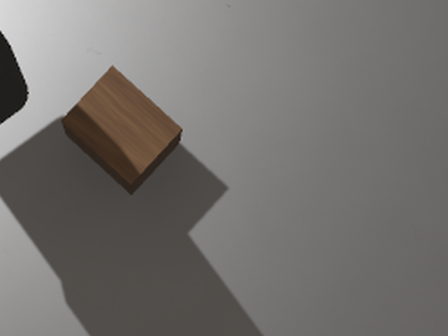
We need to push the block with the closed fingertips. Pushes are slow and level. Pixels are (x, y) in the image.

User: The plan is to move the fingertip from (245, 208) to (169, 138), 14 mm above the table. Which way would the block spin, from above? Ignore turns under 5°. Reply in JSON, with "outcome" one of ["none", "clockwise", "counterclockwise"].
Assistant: {"outcome": "counterclockwise"}
